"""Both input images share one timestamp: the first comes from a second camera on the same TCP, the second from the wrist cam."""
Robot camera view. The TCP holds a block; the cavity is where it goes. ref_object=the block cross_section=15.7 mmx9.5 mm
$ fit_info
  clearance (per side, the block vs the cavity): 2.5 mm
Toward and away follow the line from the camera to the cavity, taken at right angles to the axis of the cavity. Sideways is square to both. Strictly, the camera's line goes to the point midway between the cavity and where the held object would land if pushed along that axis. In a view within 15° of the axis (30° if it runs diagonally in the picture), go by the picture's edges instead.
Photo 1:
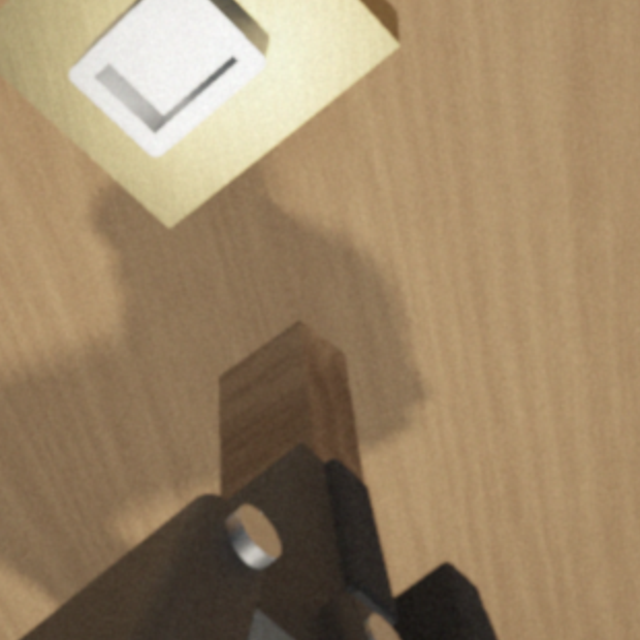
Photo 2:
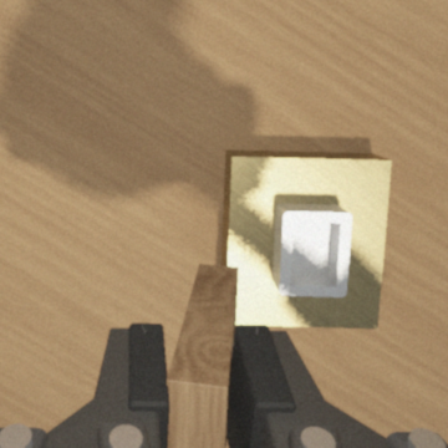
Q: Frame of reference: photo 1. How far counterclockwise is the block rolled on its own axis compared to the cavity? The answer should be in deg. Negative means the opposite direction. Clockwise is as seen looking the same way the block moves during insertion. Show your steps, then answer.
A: Across its leading end, its midline runs from (241, 391) to (322, 336)
Matched to the cavity, that would run from (241, 391) to (322, 336)
So it's rolled about 0°
Answer: 0
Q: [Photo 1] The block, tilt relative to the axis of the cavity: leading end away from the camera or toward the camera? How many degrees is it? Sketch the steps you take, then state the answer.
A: Leading end at (281, 364)
10 mm back along its center line: (285, 419)
If it were straight, that would be at (275, 413)
The difference has a component of 4.1 px away from the camera
At about 5.55 px/mm, that's 4.1 / 5.55 = 0.7 mm
Its tail end leans asin(0.7 / 10) = 4° that way, so its leading end points toward the camera
Answer: 4 degrees toward
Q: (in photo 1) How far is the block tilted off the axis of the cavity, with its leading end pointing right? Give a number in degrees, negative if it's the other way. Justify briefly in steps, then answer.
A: Leading end at (281, 364)
10 mm back along its center line: (285, 419)
If it were straight, that would be at (275, 413)
The difference has a component of 12.1 px right
At about 7.46 px/mm, that's 12.1 / 7.46 = 1.6 mm
Its tail end leans asin(1.6 / 10) = 9° that way, so its leading end points left
Answer: -9
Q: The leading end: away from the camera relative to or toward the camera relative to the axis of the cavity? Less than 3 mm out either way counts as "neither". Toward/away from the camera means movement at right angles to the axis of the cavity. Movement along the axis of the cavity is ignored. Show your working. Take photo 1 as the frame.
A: Photo 1: leading end at (281, 364), cavity at (165, 69)
Photo 2: leading end at (217, 295), cavity at (315, 254)
Let g be the gap along the axis, d the offset away from photo 1's camera, and s the offset to the right in photo 1
s ≈ 28.6 mm
In photo 1 it looks 30.9 mm out along the axis: 0.43 g + 0.88 d - 0.18 s = 30.9
In photo 2 it looks -7.0 mm out along the axis: 0.4 g - 0.9 d - 0.16 s = -7.0
Solving: g = 41.0 mm, d = 20.9 mm
Answer: Away
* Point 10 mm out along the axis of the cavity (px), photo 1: (154, 94)
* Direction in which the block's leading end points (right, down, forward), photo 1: [-0.02, -0.61, 0.79]
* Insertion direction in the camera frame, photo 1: [0.13, -0.52, 0.85]
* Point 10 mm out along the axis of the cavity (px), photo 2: (324, 265)
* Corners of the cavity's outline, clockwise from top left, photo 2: (293, 221), (340, 223), (336, 287), (290, 285)
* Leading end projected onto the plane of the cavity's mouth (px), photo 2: (203, 245)
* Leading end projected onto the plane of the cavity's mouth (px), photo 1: (299, 213)
